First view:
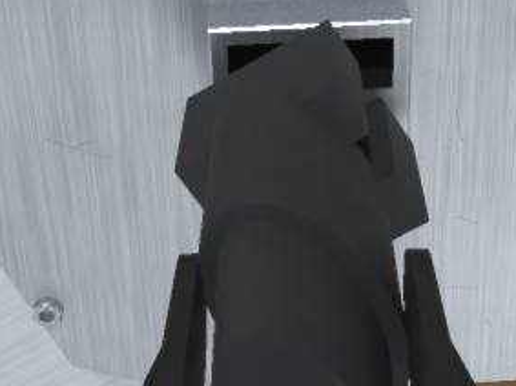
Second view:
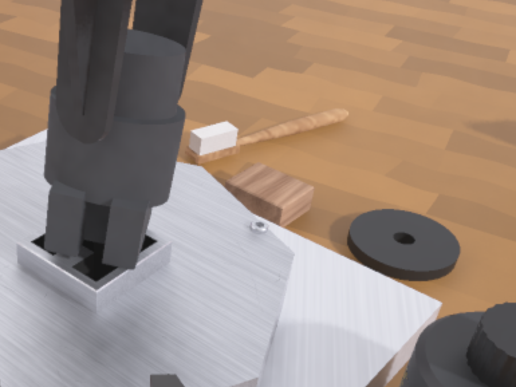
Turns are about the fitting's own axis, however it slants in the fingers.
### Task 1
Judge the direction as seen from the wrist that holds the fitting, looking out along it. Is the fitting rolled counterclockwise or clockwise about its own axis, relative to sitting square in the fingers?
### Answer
Counterclockwise
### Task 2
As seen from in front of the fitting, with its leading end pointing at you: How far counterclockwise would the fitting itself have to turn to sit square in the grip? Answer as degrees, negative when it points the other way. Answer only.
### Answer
31
